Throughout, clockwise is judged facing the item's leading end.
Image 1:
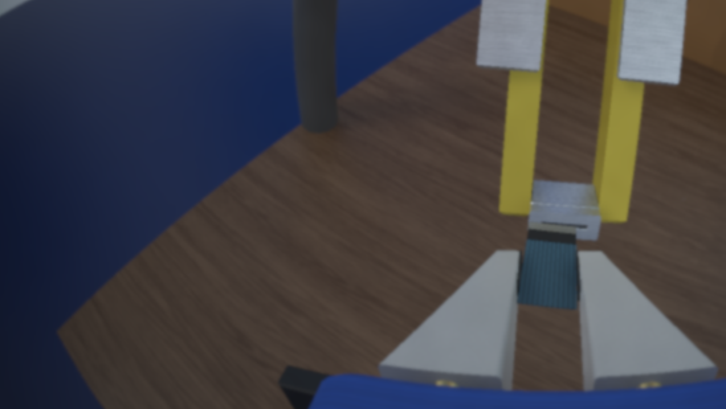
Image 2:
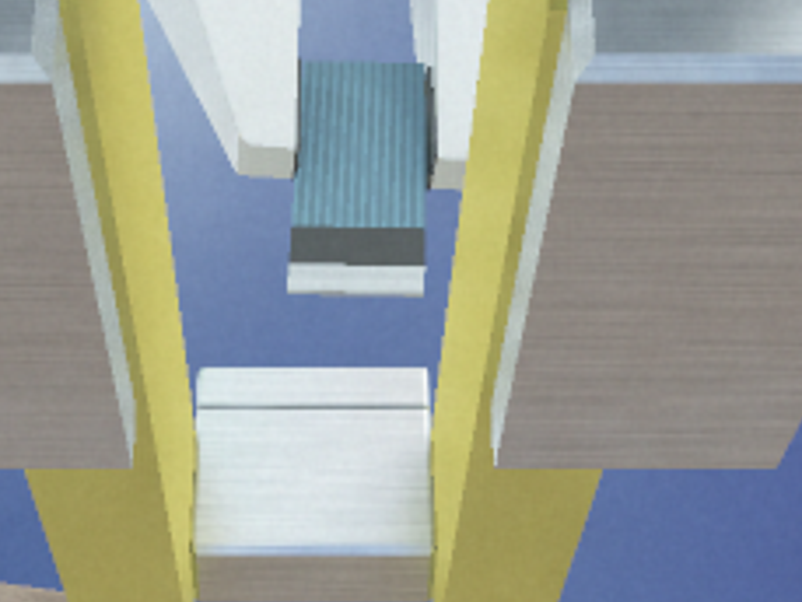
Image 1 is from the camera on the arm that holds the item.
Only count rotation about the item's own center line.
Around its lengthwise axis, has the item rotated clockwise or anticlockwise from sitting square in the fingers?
anticlockwise
